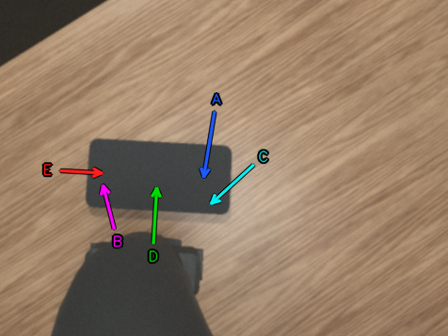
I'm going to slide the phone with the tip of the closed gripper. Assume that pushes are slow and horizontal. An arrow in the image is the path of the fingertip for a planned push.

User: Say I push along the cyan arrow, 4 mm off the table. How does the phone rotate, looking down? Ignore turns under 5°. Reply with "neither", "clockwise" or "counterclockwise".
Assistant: clockwise
